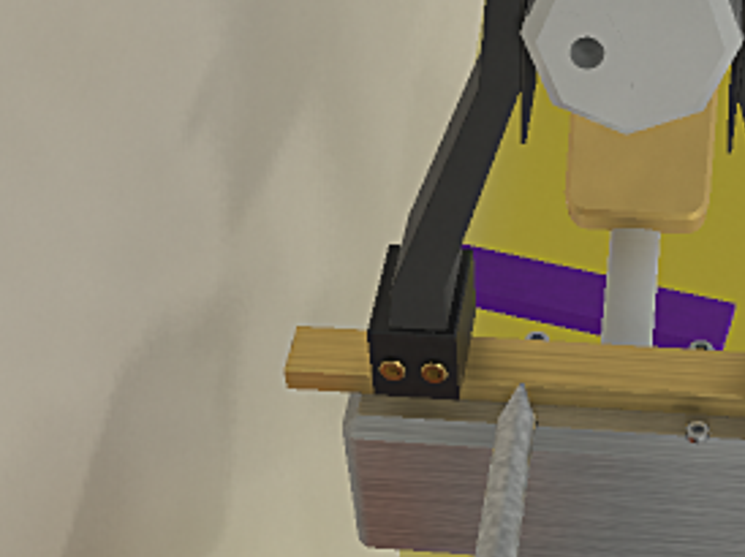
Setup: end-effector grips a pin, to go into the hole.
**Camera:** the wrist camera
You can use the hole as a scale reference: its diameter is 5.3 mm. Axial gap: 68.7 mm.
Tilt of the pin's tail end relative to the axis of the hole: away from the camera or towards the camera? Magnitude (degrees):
0°
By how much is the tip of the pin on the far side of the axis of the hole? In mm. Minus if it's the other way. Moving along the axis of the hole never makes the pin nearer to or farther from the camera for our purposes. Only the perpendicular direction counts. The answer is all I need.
6
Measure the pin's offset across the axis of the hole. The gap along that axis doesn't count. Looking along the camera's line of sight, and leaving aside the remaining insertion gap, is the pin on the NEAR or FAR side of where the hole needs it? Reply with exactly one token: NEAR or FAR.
FAR
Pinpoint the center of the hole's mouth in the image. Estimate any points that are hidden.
(587, 53)
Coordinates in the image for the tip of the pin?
(522, 385)
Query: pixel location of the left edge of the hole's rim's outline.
(569, 50)
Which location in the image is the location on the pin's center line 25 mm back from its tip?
(500, 530)
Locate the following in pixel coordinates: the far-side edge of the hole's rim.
(584, 68)
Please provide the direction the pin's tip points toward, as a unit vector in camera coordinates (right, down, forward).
[0.12, -0.78, 0.62]
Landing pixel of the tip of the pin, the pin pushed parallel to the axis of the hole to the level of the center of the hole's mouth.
(568, 85)
